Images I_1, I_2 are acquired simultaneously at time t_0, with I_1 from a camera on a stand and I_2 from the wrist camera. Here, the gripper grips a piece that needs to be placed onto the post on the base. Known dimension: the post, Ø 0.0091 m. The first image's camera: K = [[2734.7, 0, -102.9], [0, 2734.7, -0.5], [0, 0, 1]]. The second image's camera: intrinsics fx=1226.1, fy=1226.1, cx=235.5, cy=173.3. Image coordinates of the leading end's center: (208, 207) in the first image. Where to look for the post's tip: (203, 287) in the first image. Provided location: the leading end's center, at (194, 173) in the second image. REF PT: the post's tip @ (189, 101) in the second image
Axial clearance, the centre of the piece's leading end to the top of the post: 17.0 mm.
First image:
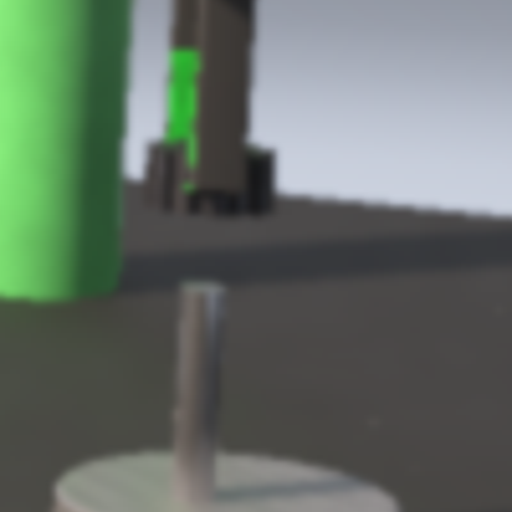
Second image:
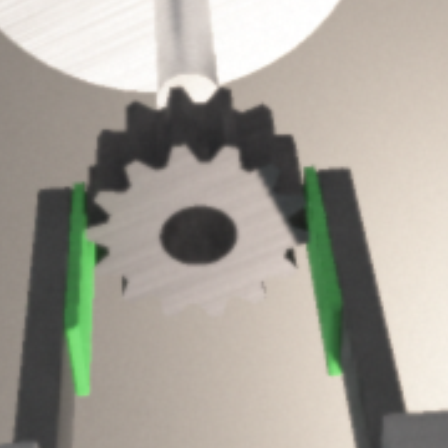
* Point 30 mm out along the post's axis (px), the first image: (211, 146)
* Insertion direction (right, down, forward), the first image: [-0.05, 1.00, 0.09]
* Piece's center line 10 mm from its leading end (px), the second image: (197, 221)
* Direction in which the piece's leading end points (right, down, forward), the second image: [-0.07, -0.60, 0.80]
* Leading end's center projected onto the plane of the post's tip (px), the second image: (189, 101)
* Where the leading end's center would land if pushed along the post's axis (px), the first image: (203, 287)
